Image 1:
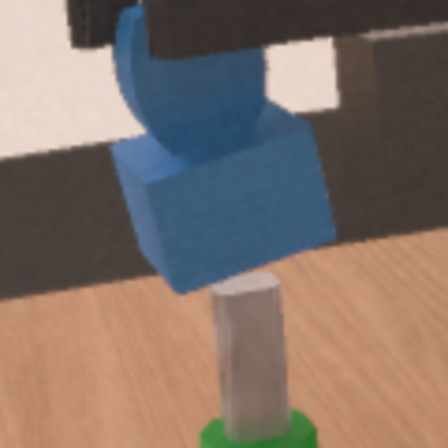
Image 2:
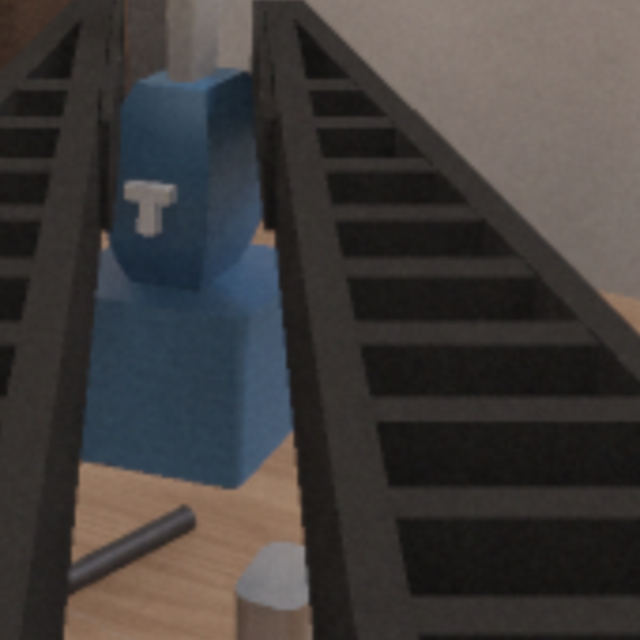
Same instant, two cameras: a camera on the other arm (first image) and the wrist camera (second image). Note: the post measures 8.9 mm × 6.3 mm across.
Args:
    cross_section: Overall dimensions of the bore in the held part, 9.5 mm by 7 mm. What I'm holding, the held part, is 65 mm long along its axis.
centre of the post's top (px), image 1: (244, 283)
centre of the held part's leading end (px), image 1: (235, 244)
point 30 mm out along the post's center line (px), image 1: (221, 57)
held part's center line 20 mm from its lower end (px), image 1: (194, 89)
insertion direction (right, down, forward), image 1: [0.13, 0.92, 0.37]
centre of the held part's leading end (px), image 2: (182, 430)
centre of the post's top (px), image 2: (284, 574)
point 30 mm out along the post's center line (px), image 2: (291, 248)
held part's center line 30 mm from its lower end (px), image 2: (192, 85)
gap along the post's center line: 9.3 mm
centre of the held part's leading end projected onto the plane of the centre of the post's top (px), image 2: (182, 522)
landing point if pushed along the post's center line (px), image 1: (242, 315)
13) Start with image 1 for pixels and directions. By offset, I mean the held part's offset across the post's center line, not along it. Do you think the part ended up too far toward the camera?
Yes
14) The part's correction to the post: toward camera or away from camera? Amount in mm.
Away from camera, 11.3 mm.
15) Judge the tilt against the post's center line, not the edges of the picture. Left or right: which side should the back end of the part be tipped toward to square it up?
Right
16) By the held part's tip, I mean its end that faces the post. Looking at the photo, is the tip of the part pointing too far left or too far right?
It's pointing too far right.
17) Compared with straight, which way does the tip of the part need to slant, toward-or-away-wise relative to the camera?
Toward the camera
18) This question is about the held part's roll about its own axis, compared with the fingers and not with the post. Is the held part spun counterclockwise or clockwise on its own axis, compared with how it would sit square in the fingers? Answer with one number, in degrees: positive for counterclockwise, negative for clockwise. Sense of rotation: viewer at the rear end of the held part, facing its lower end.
-22
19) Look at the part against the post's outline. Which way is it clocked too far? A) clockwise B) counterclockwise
B
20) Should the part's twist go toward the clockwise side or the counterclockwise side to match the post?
clockwise
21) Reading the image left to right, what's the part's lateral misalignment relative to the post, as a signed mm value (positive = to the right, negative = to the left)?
-0.6 mm
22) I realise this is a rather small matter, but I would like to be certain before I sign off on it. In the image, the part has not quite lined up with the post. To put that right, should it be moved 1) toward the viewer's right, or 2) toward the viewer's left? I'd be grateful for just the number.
1
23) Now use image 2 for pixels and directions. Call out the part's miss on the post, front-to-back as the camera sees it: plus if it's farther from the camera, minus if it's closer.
+7.3 mm
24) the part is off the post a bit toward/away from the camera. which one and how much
away, 7.3 mm
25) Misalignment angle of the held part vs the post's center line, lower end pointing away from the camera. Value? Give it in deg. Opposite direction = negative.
-9
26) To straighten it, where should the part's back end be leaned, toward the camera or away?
It should be leaned toward the camera.
